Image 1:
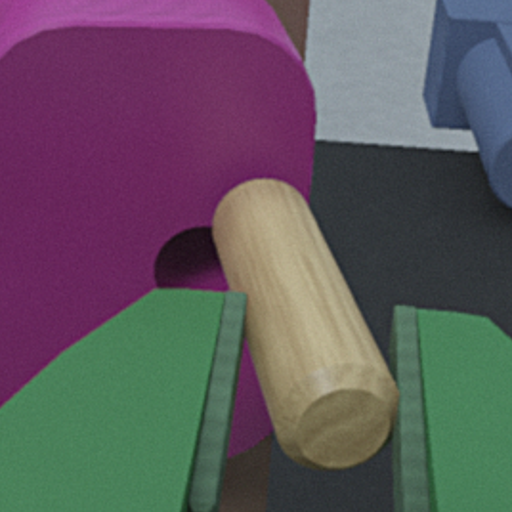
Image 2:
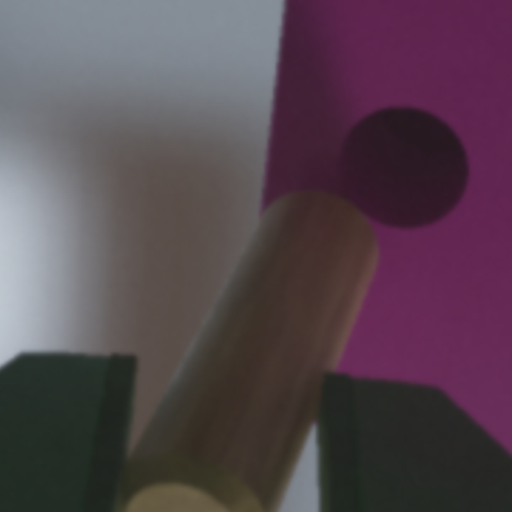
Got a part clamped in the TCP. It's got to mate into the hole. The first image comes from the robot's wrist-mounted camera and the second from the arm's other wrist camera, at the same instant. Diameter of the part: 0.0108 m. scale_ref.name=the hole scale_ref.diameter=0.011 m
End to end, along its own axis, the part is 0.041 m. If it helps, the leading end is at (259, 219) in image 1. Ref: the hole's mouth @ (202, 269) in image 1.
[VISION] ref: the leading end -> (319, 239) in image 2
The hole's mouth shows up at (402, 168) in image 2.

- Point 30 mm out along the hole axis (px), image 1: (242, 427)
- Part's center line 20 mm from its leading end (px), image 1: (294, 307)
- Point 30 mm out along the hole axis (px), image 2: (326, 346)
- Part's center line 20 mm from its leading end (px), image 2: (261, 363)
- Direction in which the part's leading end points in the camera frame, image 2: [0.28, -0.57, 0.77]
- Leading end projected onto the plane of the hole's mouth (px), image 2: (324, 230)
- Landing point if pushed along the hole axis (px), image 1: (256, 212)

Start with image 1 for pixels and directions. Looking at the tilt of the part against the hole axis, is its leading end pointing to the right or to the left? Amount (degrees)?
1° left

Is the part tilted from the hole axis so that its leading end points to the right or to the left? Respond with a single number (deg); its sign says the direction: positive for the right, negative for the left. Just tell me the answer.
-1

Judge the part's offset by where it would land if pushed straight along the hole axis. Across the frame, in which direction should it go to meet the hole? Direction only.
left

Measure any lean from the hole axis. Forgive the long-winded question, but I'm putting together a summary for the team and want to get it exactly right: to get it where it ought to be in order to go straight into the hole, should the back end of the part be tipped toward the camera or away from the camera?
Away

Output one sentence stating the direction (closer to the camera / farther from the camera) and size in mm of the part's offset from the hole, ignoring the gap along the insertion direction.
The part is 4.9 mm closer to the camera.

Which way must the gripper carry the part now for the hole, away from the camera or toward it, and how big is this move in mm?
Away from the camera, 4.9 mm.
